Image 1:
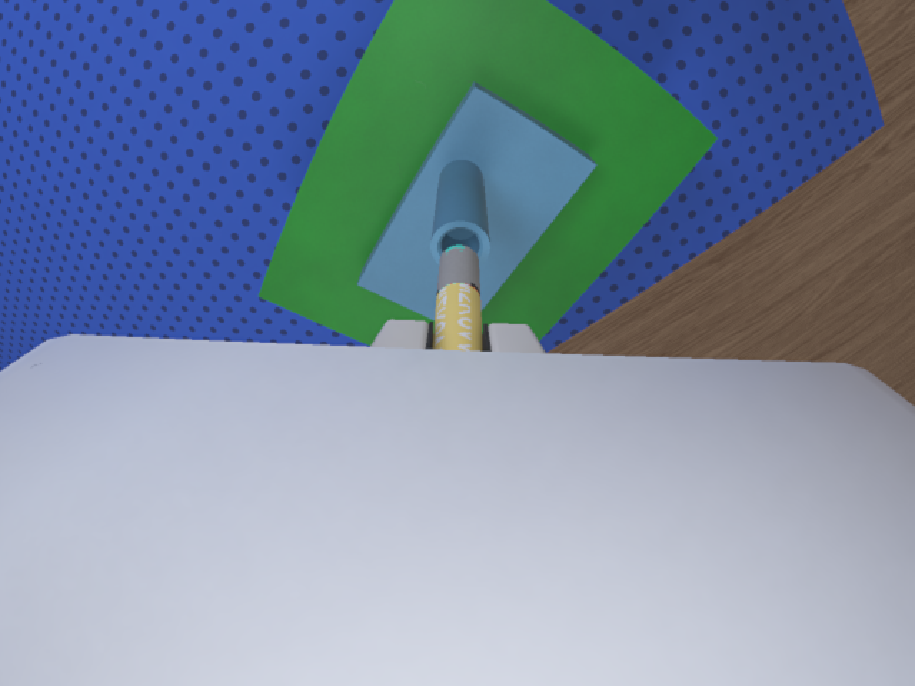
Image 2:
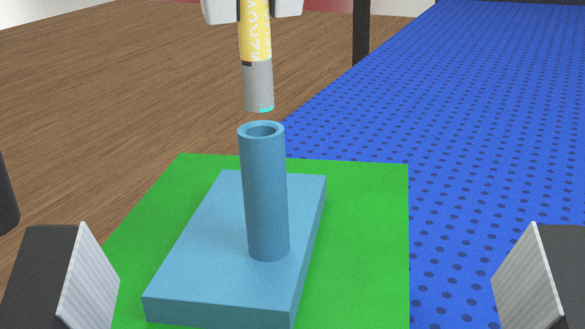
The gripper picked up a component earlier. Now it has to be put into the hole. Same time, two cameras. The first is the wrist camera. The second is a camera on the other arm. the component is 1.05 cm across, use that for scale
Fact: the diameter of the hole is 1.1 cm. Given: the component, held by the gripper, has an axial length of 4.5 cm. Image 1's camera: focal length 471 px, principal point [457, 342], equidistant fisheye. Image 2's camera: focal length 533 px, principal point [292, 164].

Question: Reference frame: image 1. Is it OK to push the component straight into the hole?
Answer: Yes. It's lined up and straight, so slide it straight in.
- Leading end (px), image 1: [459, 261]
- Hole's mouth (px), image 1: [460, 247]
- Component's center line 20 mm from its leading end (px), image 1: [458, 305]
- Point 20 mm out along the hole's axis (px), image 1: [459, 287]
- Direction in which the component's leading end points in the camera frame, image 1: [0.01, -0.65, 0.76]
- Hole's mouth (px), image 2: [260, 129]
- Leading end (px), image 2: [259, 108]
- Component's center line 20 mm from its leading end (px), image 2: [255, 51]
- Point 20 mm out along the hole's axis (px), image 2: [256, 74]
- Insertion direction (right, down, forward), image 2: [0.04, 0.89, 0.46]
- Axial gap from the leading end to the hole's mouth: 8 mm
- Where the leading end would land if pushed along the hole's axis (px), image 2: [261, 129]
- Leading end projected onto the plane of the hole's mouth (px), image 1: [459, 247]
